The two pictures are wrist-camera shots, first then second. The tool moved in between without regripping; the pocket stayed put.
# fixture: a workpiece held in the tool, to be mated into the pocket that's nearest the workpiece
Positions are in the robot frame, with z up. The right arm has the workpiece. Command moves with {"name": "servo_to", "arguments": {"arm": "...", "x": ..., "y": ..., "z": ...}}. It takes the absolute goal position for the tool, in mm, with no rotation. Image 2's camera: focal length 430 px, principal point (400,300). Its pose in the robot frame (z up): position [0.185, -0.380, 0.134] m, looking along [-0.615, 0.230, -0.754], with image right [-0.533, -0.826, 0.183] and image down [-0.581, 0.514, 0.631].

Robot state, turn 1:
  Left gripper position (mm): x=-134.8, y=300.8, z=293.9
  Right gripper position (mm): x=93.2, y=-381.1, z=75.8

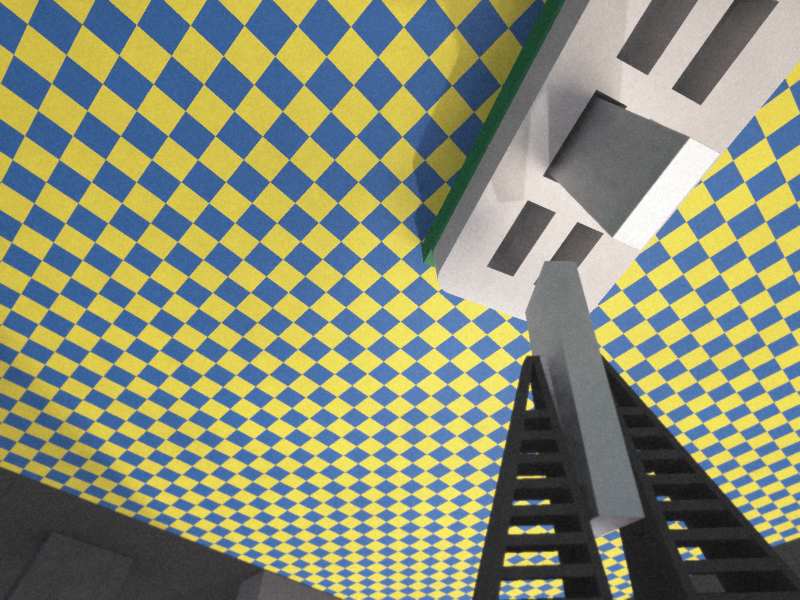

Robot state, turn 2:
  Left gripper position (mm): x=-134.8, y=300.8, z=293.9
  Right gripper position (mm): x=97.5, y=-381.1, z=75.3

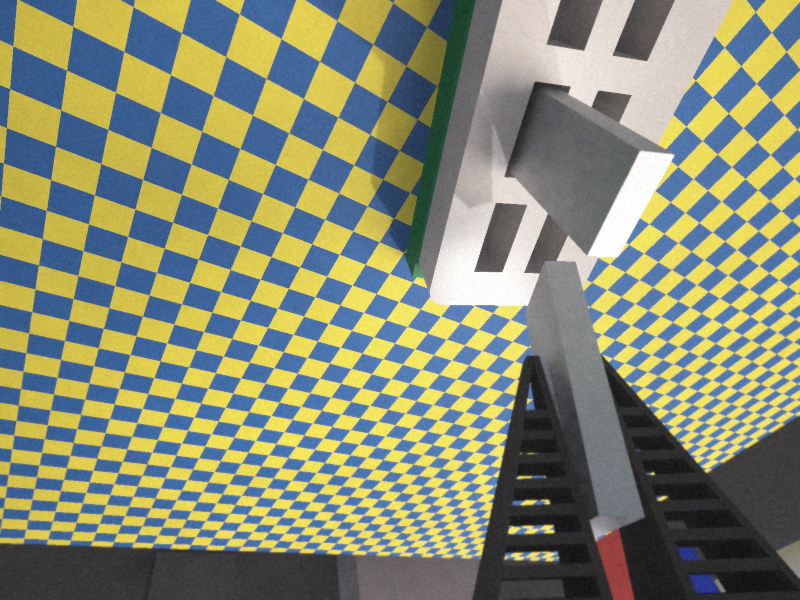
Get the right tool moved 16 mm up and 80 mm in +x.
{"name": "servo_to", "arguments": {"arm": "right", "x": 177.5, "y": -381.1, "z": 91.3}}
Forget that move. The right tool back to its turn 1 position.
{"name": "servo_to", "arguments": {"arm": "right", "x": 93.2, "y": -381.1, "z": 75.8}}
